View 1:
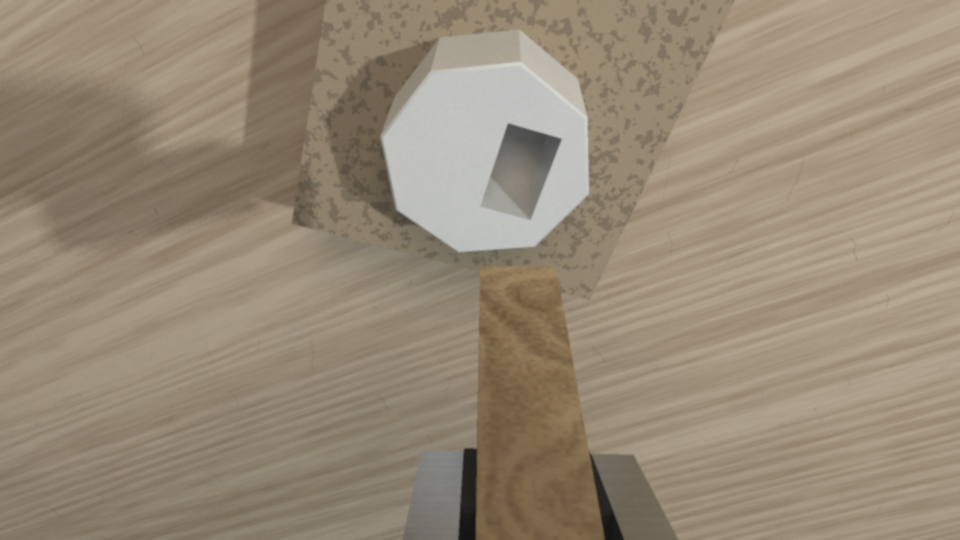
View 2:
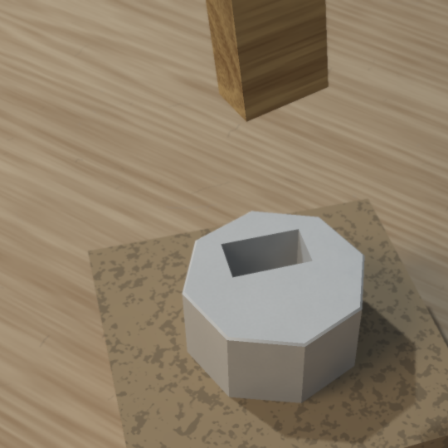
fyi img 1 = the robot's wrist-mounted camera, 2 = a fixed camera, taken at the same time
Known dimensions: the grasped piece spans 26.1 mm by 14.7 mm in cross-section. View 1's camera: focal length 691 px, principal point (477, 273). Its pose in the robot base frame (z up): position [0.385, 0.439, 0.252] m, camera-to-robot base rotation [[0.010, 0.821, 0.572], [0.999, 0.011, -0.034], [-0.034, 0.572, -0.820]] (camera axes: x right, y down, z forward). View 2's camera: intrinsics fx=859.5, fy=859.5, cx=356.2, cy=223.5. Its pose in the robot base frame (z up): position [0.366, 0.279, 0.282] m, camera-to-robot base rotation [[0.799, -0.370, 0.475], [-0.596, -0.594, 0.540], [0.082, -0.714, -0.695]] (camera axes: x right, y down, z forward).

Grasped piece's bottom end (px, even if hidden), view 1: (515, 321)
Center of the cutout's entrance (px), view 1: (519, 173)
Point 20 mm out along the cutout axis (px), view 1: (520, 209)
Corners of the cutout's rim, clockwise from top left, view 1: (507, 123), (562, 138), (530, 220), (480, 206)
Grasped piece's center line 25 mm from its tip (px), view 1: (520, 402)
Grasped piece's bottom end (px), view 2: (274, 91)
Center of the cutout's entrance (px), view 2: (266, 252)
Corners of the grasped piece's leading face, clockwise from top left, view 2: (221, 95), (299, 64), (326, 88), (247, 121)
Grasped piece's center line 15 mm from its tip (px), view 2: (270, 45)
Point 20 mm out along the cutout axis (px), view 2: (267, 208)
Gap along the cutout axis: 65.3 mm
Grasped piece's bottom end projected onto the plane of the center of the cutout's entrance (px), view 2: (271, 255)
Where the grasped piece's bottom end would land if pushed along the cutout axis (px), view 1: (512, 175)
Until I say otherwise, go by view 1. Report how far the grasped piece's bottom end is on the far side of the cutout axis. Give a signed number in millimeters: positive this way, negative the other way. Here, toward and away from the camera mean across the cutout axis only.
+0.4
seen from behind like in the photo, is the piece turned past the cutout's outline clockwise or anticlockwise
anticlockwise
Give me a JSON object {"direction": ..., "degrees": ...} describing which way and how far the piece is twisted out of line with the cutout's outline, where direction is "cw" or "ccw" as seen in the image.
{"direction": "ccw", "degrees": 15.2}
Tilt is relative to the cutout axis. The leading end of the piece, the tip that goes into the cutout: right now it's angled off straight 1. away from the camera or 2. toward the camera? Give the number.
1
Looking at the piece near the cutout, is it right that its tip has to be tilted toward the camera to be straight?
Yes
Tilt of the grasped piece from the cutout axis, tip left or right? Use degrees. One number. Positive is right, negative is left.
-1.6
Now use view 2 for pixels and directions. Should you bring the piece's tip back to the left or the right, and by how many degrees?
The left, 5.0°
